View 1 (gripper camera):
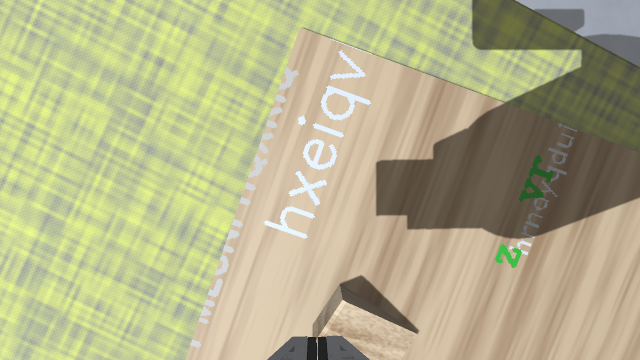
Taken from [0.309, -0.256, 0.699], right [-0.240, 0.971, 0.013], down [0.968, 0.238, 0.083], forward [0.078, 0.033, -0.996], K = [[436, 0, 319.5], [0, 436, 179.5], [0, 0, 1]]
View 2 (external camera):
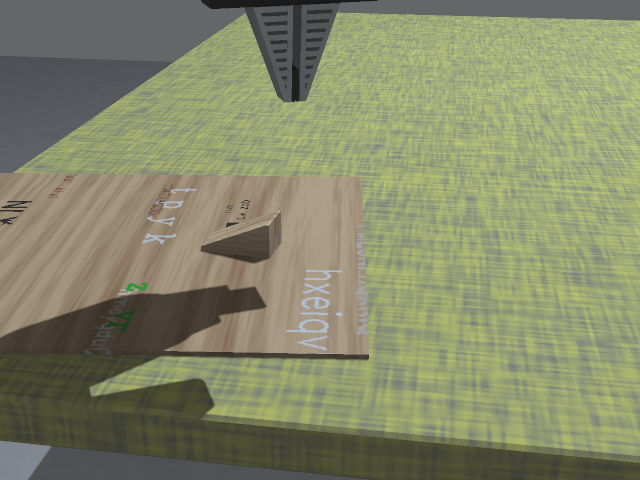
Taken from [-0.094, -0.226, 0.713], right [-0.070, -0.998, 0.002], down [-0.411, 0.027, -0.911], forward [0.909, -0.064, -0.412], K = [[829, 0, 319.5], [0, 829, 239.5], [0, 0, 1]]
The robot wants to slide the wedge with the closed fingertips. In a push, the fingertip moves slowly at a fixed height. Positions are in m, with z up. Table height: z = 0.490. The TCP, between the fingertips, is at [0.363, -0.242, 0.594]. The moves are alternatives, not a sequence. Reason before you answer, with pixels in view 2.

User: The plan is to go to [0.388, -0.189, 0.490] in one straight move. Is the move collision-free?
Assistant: Path of the gripper's tip: [291, 98] to [209, 250]
Height above the table: 0.104 m to 0.000 m
After 0.107 m, a finger hits the wedge at [227, 238].
Answer: No.

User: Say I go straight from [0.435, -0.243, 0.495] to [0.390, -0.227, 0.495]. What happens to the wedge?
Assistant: Center of mass: [250, 236]
Path: [290, 211] to [269, 239]
Looking along the push, its line passes 0.011 m left of the center of mass.
Pushing on the left turns it clockwise.
Answer: It slides, and turns clockwise by about 40° (seen from above).

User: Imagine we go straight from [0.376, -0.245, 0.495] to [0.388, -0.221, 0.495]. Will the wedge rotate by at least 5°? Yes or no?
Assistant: Center of mass: [250, 236]
Path: [298, 247] to [259, 241]
The line of the push goes through the center of mass.
That leaves almost no lever to turn it.
Answer: No
